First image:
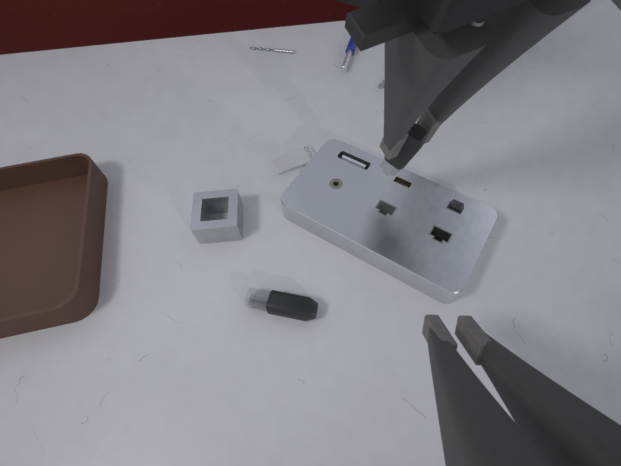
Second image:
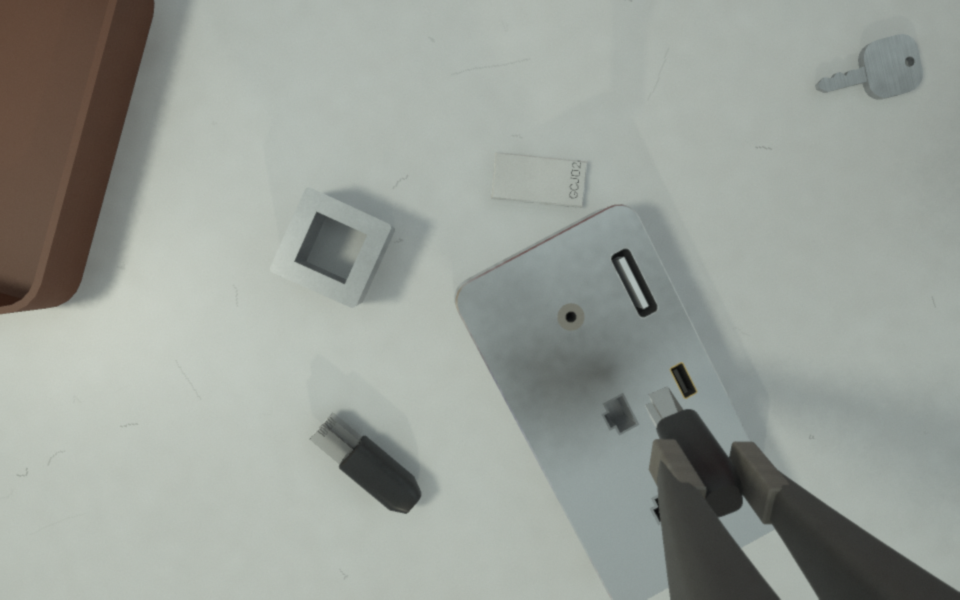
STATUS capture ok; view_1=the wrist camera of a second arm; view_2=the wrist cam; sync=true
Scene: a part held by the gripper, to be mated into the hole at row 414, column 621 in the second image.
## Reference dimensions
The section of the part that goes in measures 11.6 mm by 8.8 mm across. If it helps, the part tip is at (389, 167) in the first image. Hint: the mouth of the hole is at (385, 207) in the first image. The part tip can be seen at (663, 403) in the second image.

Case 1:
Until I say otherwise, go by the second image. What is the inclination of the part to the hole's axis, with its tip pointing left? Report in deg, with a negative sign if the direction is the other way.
1
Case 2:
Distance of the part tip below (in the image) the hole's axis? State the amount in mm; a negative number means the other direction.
-10.5
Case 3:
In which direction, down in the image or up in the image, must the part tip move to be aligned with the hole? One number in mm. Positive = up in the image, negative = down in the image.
-10.5
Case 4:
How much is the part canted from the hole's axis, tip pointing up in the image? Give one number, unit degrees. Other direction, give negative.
19
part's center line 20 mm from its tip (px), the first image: (399, 154)
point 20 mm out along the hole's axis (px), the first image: (389, 190)
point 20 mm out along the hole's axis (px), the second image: (637, 428)
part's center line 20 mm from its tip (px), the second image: (686, 440)
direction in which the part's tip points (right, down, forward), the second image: [-0.07, -0.38, 0.92]
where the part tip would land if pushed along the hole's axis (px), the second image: (635, 386)
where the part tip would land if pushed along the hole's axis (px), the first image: (383, 194)
